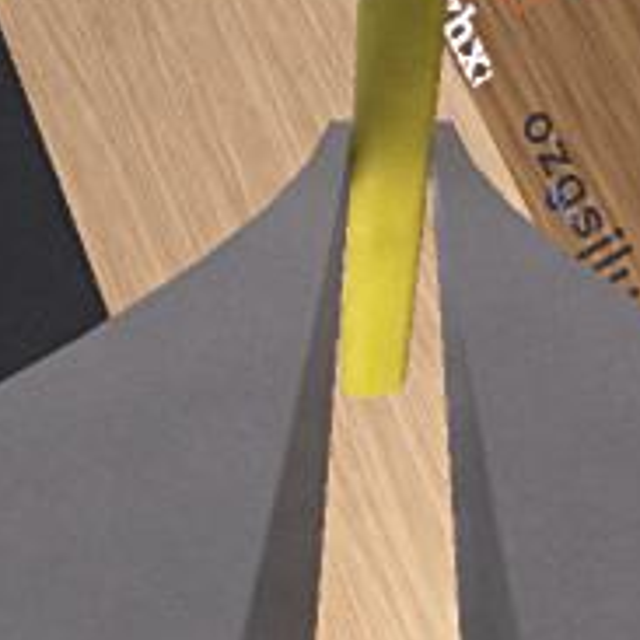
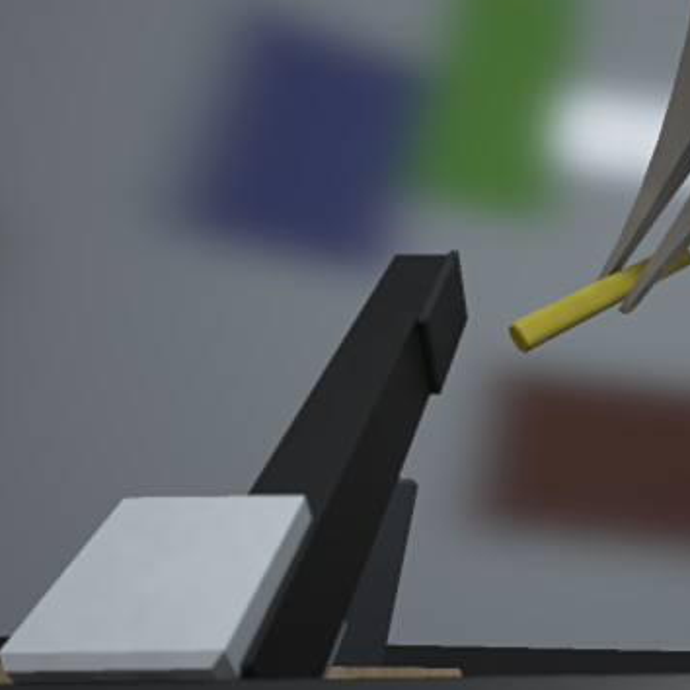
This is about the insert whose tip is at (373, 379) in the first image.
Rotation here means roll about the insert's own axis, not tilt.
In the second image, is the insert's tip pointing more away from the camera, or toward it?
Toward
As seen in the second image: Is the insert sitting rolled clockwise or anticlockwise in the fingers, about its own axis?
Clockwise
